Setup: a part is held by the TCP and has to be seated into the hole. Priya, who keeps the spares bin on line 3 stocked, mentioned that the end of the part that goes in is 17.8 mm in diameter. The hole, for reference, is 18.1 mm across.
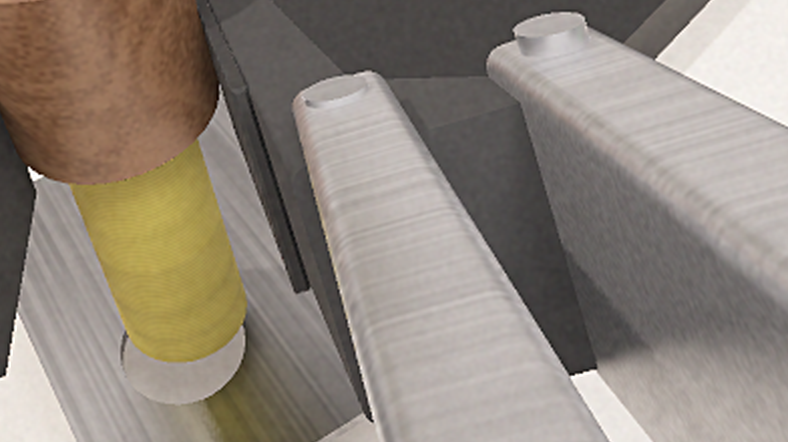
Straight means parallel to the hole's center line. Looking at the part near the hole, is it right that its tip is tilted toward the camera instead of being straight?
Yes
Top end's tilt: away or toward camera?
away
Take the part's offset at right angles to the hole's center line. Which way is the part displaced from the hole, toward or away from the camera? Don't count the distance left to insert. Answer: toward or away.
away
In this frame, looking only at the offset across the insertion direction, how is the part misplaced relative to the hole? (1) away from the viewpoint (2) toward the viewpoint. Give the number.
1
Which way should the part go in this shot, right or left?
It should go left.
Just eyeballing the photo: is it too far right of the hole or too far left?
It's too far right.
